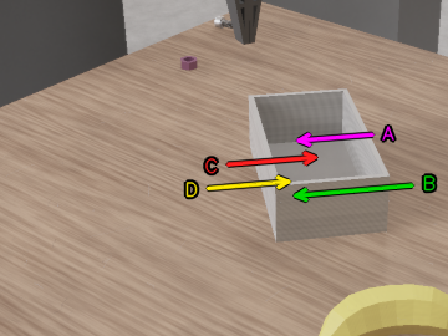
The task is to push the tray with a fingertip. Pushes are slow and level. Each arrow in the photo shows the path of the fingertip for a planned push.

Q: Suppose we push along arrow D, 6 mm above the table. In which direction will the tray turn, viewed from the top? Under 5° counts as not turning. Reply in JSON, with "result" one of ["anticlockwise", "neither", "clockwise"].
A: {"result": "neither"}
